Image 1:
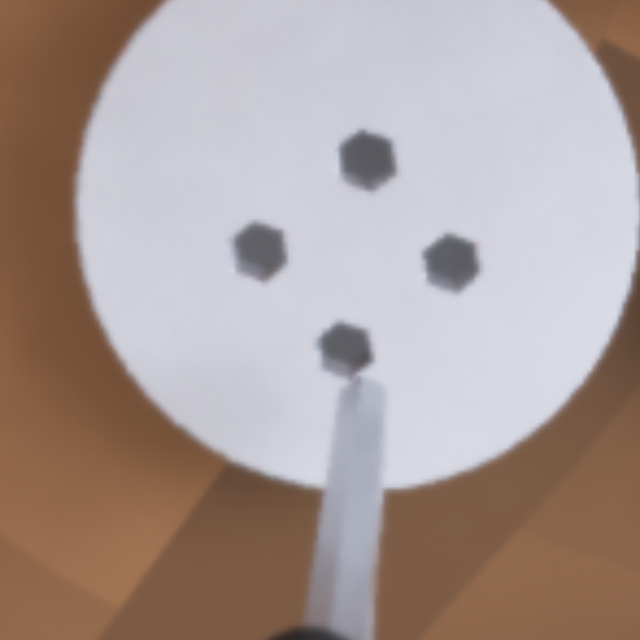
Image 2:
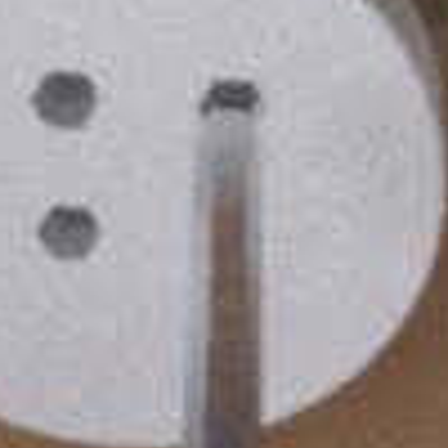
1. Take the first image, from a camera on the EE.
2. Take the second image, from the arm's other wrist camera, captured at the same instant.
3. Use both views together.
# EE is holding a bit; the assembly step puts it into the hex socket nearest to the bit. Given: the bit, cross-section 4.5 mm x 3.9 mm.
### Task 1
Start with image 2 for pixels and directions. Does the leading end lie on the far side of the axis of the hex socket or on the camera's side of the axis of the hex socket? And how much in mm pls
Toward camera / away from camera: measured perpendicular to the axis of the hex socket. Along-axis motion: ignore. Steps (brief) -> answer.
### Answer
Image 2: leading end at (228, 132), hex socket at (234, 110)
Image 1: leading end at (364, 399), hex socket at (343, 351)
Let g be the gap along the axis, d the offset away from image 2's camera, and s the offset to the right in image 2
s ≈ -0.2 mm
In image 2 it looks 1.6 mm out along the axis: 0.48 g + 0.88 d = 1.6
In image 1 it looks 4.0 mm out along the axis: 0.25 g - 0.75 d + 0.61 s = 4.0
Solving: g = 8.3 mm, d = -2.7 mm
Answer: camera's side, 2.7 mm
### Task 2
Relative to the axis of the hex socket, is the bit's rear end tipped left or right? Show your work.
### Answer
Leading end at (228, 132)
30 mm back along its center line: (222, 389)
If it were straight, that would be at (203, 386)
The difference has a component of 19.5 px right
At about 17.07 px/mm, that's 19.5 / 17.07 = 1.1 mm
Its rear end leans asin(1.1 / 30) = 2° that way, so its leading end points left
Answer: right
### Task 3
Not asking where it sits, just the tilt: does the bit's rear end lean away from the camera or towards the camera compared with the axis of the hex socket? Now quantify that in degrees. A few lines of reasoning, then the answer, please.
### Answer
If it were straight, the bit would be seen about 30° from end-on
It's seen about 30° from end-on
Its rear end leans 30 - 30 = 0°
Answer: 0°
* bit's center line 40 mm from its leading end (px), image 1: (344, 576)
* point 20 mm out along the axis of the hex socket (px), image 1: (341, 414)
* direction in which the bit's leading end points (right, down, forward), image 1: [0.00, -0.41, 0.91]
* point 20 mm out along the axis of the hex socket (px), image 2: (219, 257)
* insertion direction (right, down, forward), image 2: [0.05, -0.61, 0.79]
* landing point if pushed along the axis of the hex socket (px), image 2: (234, 76)
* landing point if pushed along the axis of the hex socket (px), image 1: (364, 374)
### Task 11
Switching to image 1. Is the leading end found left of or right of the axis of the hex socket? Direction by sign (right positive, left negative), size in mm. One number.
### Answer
1.8
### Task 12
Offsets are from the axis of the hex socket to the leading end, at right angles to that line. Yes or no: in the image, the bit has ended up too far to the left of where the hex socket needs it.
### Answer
No
